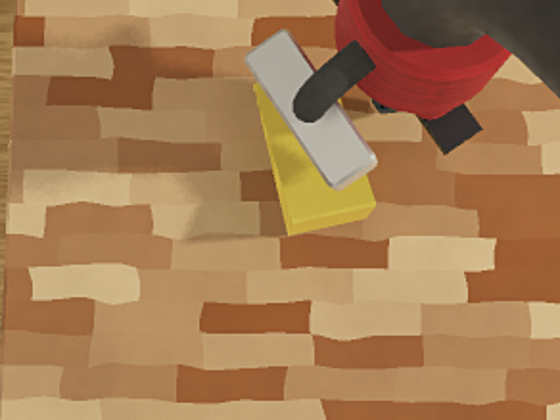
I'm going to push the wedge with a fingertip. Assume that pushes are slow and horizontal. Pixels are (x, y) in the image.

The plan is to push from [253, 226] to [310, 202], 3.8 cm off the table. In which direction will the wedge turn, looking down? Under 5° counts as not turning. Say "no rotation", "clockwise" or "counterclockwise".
counterclockwise
